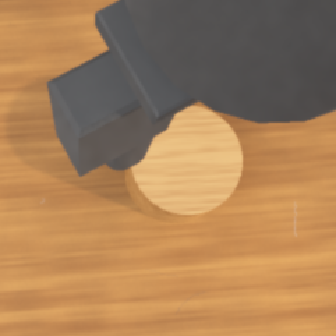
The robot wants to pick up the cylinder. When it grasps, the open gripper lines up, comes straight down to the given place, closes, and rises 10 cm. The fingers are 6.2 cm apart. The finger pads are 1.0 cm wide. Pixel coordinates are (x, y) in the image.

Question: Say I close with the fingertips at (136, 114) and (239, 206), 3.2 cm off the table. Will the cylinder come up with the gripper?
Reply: Yes
